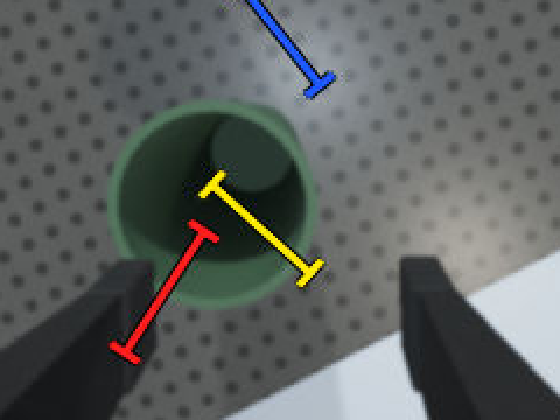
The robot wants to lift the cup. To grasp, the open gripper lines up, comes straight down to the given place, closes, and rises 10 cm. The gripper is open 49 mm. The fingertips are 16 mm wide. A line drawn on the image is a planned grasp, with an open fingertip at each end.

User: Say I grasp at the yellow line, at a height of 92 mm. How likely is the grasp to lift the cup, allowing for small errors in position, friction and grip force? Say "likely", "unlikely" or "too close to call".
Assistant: likely
